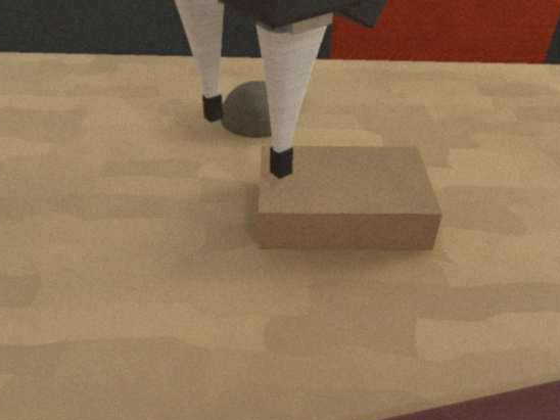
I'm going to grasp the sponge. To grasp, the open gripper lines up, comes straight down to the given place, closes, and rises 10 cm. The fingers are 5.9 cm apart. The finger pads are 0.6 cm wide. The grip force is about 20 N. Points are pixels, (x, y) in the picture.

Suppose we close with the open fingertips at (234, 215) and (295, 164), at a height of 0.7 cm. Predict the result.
It slips out as the fingers close.
